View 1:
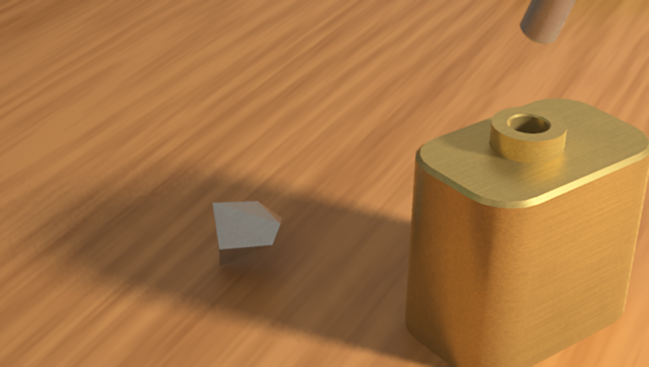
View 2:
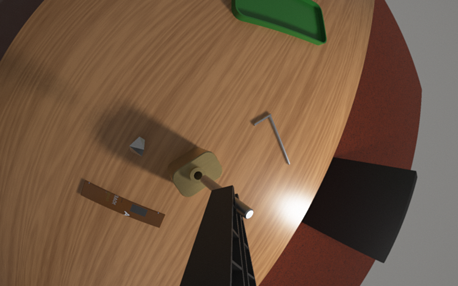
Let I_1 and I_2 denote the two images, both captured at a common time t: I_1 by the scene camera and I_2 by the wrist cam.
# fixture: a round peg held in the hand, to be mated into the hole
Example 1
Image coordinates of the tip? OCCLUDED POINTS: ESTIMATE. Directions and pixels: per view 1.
(536, 34)
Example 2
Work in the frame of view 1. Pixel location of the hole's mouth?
(529, 123)
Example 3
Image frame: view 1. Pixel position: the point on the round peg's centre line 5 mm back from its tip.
(546, 15)
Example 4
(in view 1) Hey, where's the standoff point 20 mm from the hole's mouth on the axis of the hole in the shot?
(539, 37)
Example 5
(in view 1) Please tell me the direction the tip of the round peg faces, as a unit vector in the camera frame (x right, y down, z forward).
[-0.28, 0.72, 0.64]
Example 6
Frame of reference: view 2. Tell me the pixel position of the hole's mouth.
(198, 175)
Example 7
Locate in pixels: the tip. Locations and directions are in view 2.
(203, 178)
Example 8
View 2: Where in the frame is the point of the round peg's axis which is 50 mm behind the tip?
(240, 207)
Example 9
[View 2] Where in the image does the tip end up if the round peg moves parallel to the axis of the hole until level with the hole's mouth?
(197, 173)
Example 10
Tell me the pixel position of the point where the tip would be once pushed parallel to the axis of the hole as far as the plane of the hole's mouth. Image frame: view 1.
(526, 119)
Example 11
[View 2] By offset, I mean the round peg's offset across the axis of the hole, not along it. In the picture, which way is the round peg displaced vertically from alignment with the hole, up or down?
Up
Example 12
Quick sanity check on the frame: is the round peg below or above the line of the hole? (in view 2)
Above
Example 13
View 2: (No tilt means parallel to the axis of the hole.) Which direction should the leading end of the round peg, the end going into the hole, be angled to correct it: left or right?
right
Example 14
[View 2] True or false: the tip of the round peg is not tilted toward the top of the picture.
False
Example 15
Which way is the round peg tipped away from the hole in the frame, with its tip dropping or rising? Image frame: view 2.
rising
